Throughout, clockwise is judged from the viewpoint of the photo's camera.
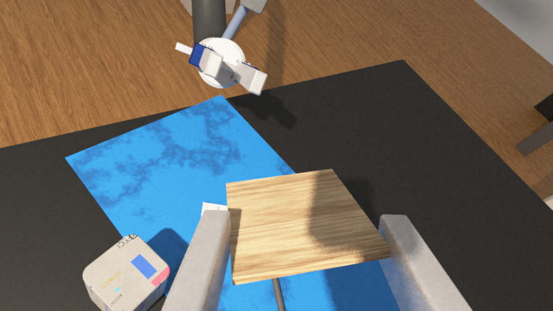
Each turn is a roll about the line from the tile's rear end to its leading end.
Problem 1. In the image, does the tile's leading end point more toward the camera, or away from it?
away
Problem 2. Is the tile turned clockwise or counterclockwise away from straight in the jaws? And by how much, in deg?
counterclockwise, 5°
